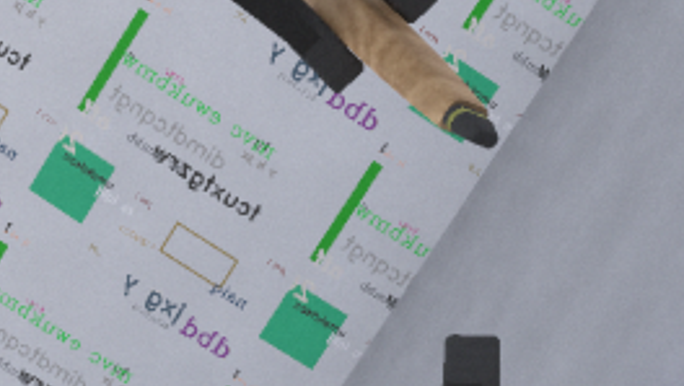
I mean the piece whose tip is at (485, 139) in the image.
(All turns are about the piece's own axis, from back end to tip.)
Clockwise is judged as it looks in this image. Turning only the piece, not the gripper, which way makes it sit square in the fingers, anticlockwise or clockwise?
Clockwise
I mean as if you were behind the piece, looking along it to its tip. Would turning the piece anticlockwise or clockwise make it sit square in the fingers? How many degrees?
Anticlockwise, 18°
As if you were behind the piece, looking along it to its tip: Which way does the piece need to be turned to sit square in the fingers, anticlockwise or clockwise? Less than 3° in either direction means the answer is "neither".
Anticlockwise
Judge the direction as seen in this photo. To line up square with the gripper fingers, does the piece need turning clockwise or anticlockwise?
Clockwise
